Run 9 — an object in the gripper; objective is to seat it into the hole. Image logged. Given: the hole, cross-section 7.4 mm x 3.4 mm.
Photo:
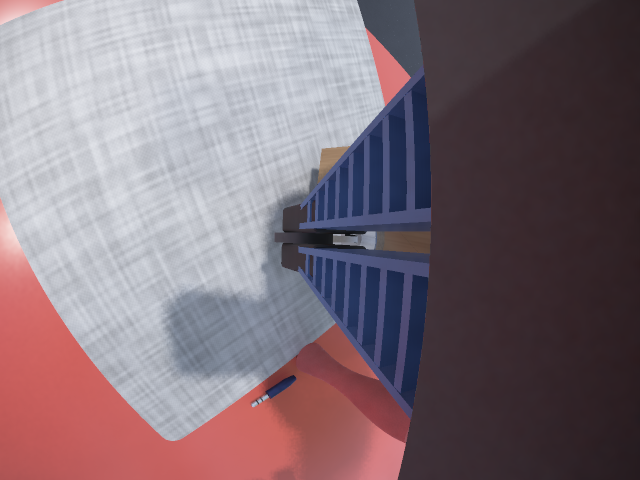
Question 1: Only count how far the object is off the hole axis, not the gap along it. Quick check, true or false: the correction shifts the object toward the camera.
False
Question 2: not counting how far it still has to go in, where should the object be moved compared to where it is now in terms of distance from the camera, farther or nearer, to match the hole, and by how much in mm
farther, 4 mm
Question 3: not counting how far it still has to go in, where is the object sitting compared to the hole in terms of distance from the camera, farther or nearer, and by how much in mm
nearer, 4 mm
